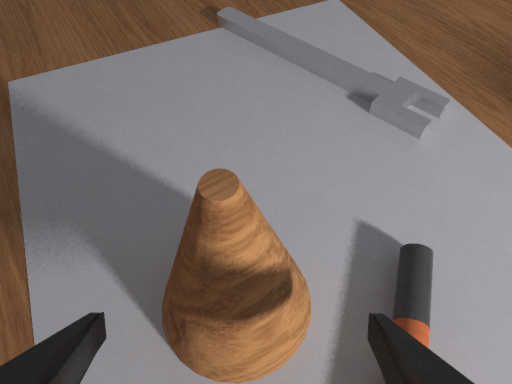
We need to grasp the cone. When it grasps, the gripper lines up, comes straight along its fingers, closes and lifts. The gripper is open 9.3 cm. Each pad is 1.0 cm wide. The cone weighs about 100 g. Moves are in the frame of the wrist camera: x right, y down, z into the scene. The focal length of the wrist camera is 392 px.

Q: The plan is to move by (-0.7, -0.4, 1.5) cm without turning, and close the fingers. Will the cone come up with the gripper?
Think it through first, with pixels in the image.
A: Open fingertips: (102, 301) and (338, 302)
Their height above the table: 4.2 cm
Way in: clear.
The fingers overlap it by 1.0 cm from their tips.
They meet a corner or a slope.
That's too steep for friction to hold.
Answer: No

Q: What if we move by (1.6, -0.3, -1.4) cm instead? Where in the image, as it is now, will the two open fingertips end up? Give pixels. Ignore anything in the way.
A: (137, 329) and (431, 331)

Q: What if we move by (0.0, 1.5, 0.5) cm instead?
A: (110, 361) and (364, 363)

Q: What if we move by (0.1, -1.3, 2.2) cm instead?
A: (127, 275) and (354, 275)
